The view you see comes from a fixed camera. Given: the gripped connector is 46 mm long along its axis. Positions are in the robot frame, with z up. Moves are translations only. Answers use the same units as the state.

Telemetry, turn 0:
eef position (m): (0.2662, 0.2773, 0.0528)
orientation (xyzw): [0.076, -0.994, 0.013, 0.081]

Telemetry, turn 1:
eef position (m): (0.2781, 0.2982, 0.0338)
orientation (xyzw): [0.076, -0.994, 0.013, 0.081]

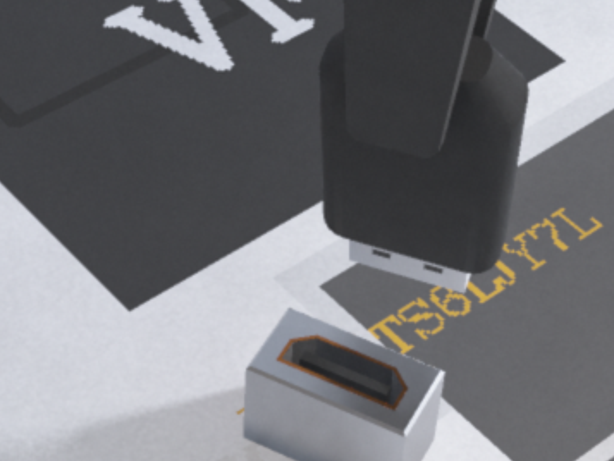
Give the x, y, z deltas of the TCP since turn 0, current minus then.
(0.0119, 0.0209, -0.0190)
